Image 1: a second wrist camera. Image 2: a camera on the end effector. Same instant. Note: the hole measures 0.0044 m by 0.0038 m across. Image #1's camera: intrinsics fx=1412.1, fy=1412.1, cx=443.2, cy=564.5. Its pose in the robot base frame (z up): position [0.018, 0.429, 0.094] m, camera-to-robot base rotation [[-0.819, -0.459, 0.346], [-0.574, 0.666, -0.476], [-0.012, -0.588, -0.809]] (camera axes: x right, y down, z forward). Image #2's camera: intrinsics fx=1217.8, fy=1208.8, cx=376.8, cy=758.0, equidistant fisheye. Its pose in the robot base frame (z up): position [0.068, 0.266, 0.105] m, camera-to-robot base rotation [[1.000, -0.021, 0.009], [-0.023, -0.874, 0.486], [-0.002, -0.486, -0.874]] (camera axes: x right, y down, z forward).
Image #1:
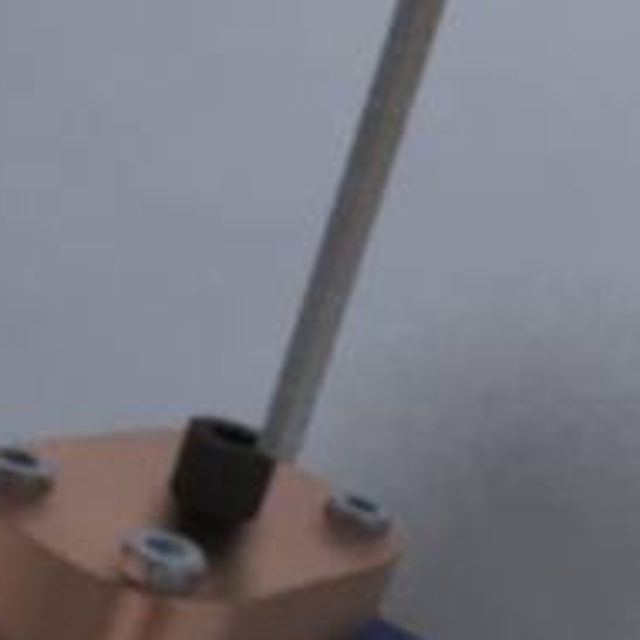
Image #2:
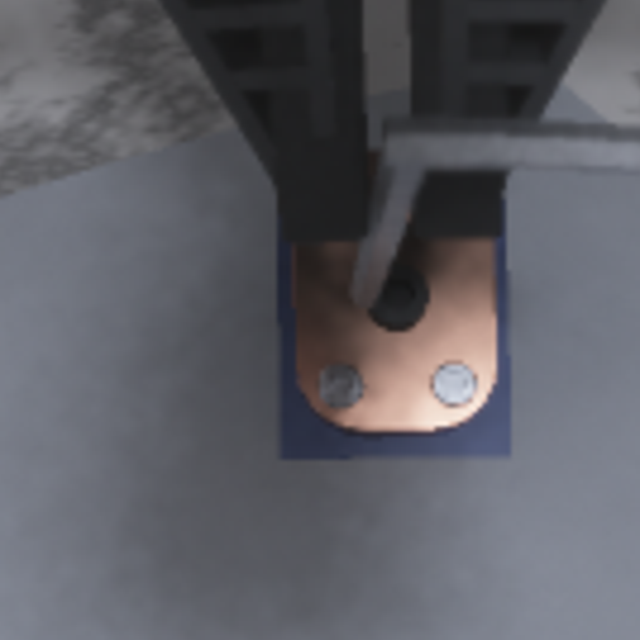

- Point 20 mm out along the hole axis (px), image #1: [319, 185]
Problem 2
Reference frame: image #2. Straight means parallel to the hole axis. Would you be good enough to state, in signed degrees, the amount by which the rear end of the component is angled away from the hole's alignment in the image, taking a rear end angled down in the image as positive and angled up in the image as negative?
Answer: +2.0°
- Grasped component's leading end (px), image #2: [364, 294]
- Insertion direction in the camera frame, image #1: [-0.35, 0.88, 0.33]
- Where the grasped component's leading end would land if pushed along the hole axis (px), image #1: [275, 458]
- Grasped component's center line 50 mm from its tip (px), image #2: [397, 187]
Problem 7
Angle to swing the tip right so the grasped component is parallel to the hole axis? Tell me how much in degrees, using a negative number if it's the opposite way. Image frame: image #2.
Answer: +2.7
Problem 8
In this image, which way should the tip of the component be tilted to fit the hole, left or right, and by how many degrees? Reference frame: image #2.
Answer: Right, 2.7 degrees
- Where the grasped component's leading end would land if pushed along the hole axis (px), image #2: [364, 294]
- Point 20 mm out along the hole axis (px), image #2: [404, 254]
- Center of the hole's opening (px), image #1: [235, 436]
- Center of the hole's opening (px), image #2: [398, 294]
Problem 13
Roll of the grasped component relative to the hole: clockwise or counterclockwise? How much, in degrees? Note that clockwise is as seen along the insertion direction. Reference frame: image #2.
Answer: Hard to tell from this view: probably between 8.0° clockwise and 20.0° counterclockwise. I'd look again from closer, or from another side.
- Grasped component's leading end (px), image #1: [276, 455]
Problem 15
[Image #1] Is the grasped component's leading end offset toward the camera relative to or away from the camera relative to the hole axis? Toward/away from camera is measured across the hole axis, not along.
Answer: Toward
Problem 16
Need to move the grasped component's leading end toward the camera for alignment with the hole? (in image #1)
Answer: No
